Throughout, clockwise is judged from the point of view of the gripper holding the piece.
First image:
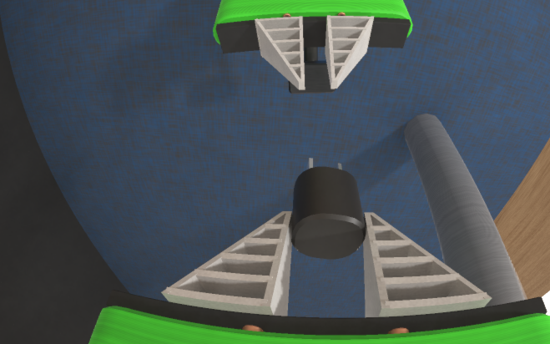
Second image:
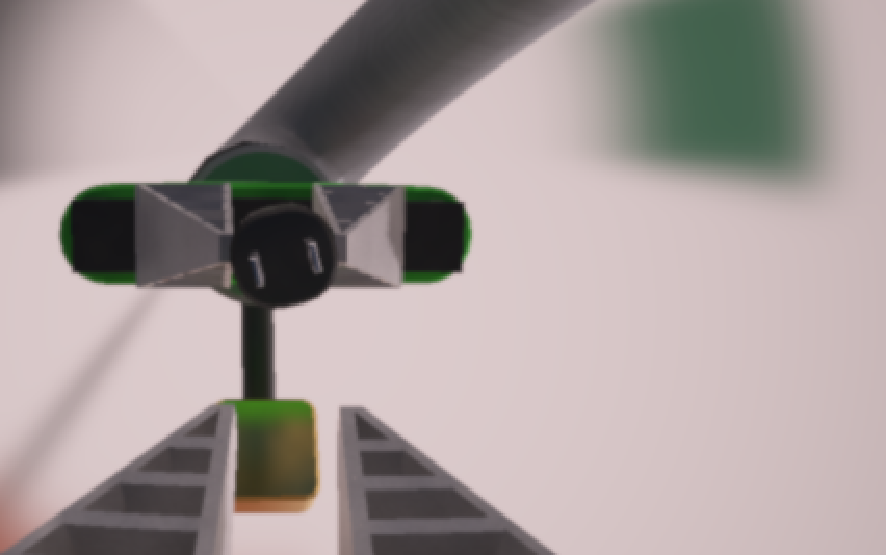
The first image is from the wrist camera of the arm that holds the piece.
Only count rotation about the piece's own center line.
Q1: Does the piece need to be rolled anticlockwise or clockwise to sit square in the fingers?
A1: Anticlockwise
